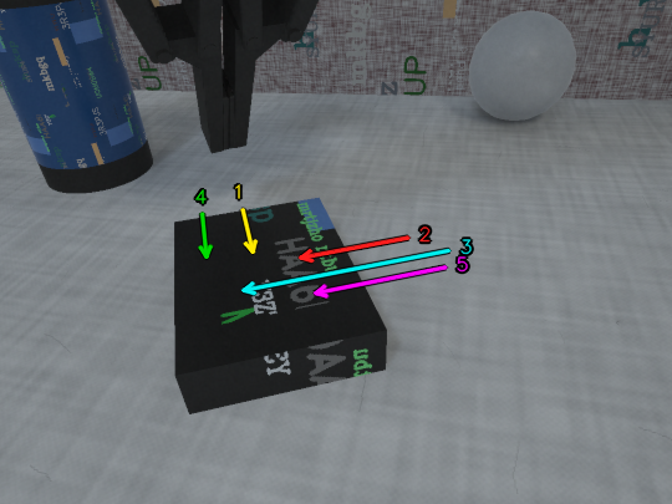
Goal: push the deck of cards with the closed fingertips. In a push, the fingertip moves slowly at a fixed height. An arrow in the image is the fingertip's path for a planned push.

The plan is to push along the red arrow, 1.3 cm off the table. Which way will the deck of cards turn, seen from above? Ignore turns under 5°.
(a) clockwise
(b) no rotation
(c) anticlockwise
c
